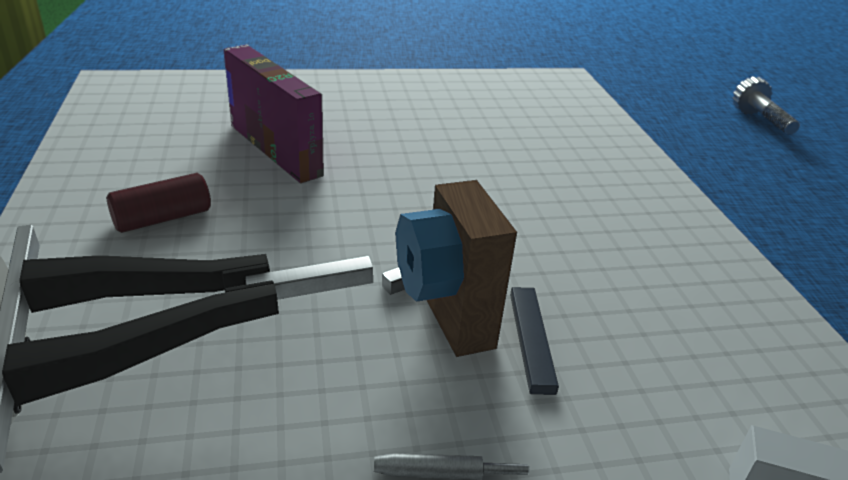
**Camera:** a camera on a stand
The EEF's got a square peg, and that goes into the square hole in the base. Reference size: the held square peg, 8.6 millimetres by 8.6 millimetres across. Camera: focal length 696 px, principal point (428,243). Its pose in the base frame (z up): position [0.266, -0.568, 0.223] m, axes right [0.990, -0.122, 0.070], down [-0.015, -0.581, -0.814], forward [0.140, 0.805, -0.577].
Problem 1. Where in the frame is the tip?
(370,269)
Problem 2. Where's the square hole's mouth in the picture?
(409,258)
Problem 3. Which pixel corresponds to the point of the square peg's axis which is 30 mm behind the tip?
(298,281)
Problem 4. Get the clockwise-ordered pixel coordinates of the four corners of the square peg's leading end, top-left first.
(368,255), (373,267), (373,284), (368,271)
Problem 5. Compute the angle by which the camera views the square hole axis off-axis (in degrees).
74°
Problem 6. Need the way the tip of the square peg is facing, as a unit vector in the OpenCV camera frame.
[0.95, -0.15, 0.27]
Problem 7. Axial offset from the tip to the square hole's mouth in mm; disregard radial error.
18 mm
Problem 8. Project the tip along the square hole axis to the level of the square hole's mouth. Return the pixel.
(412,263)
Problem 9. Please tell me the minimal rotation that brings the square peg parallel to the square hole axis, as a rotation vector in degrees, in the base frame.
[0, 2, 1]
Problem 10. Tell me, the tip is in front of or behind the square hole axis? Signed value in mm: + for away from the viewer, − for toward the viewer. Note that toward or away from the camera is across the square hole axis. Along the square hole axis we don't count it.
-3
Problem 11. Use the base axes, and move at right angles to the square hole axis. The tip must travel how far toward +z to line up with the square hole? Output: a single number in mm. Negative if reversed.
0
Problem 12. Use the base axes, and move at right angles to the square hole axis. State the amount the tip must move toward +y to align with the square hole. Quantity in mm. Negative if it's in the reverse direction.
4
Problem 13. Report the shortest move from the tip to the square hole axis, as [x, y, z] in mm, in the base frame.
[-0.8, 3.6, -0.4]
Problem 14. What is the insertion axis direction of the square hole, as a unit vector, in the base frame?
[0.98, 0.21, 0.00]
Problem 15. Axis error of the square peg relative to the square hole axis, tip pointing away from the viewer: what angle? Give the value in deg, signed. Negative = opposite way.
-2
